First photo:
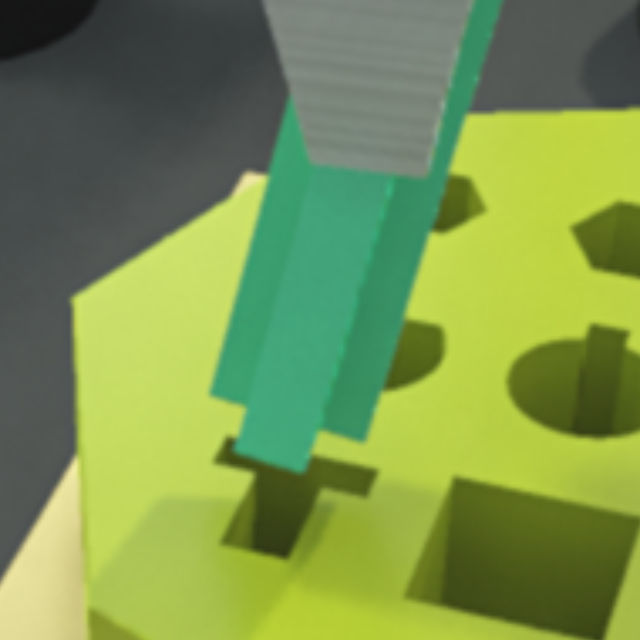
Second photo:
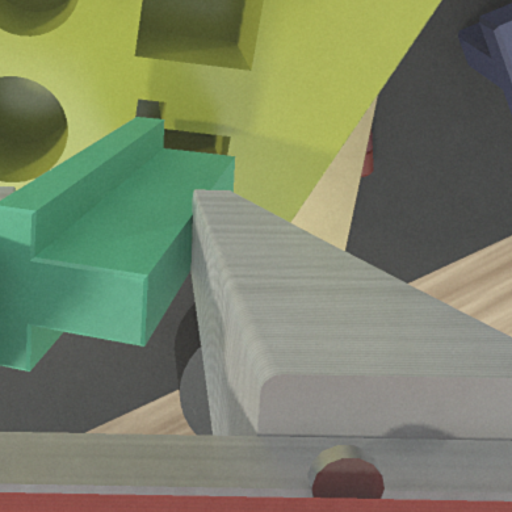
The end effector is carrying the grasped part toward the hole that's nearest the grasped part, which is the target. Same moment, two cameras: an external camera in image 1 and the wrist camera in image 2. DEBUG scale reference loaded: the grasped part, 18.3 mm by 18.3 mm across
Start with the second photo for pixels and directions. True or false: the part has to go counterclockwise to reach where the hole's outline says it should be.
False.

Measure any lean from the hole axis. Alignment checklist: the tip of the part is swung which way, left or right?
right

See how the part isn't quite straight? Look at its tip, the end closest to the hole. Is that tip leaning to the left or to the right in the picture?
Right

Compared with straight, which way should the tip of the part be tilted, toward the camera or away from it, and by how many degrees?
Toward the camera, 14°

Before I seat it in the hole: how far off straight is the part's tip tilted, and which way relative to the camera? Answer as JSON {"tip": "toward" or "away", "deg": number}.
{"tip": "away", "deg": 14}

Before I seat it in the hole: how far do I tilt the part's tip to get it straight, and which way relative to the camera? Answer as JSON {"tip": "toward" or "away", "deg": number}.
{"tip": "toward", "deg": 14}
